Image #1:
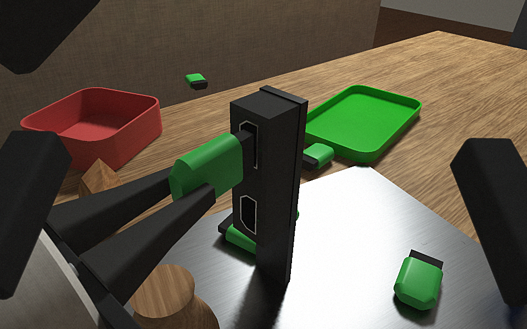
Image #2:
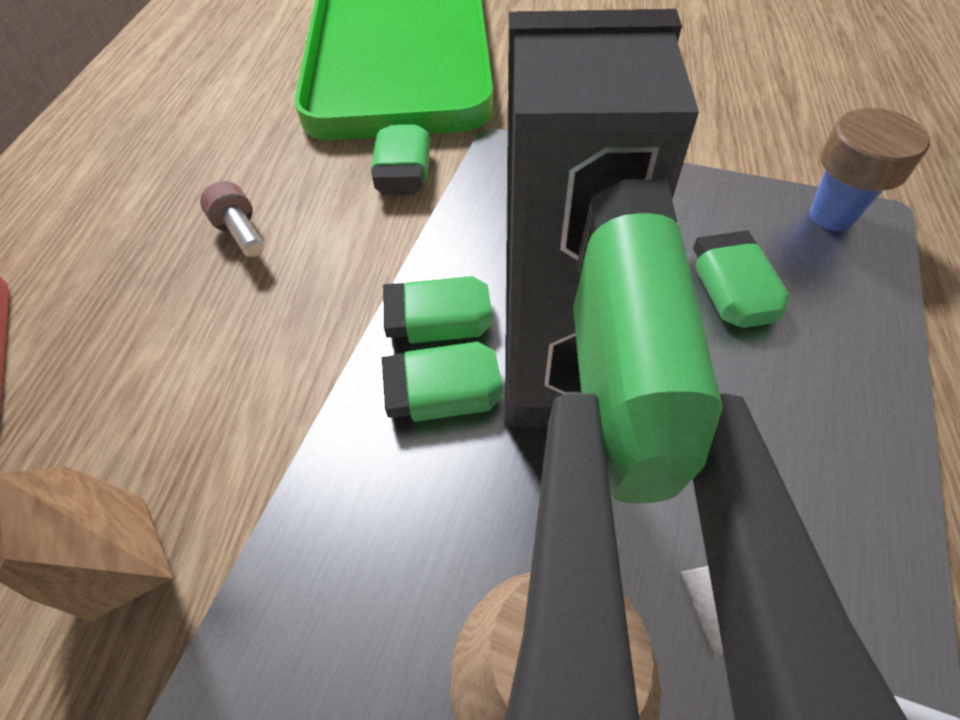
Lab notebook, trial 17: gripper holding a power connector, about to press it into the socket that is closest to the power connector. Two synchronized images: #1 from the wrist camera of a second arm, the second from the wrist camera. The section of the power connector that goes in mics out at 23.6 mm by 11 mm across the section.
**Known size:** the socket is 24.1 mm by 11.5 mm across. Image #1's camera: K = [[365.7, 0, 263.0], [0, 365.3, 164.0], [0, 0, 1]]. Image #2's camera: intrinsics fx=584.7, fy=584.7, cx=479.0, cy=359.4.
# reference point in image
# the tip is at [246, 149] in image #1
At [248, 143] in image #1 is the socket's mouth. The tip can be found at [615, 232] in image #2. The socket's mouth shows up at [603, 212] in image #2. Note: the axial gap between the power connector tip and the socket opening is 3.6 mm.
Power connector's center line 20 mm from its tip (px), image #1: [216, 167]
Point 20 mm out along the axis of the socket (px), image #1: [218, 158]
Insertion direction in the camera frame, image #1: [0.68, -0.39, 0.62]
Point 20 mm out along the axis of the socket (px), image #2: [615, 302]
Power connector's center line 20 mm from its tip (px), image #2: [631, 330]
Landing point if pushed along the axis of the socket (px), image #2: [613, 217]
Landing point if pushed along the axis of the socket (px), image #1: [251, 147]

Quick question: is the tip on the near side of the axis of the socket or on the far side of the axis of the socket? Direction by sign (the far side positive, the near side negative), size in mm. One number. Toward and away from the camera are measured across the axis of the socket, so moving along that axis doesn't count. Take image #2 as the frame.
2

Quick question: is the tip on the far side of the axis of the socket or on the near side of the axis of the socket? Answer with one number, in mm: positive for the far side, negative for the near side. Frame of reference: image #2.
2

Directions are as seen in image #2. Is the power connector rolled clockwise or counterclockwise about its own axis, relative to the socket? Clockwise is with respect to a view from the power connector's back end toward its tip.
Clockwise

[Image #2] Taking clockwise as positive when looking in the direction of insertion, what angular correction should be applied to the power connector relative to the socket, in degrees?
-2°

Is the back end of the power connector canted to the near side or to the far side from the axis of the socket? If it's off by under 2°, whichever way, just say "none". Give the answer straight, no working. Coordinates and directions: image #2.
Far side

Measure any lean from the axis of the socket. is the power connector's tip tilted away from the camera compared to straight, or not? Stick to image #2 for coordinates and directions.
no

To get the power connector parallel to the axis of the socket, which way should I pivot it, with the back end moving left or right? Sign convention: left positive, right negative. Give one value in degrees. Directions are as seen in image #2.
1

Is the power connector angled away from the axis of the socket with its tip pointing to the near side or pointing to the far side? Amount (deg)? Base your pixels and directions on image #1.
1° to the near side

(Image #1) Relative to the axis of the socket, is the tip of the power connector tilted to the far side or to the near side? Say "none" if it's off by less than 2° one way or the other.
none
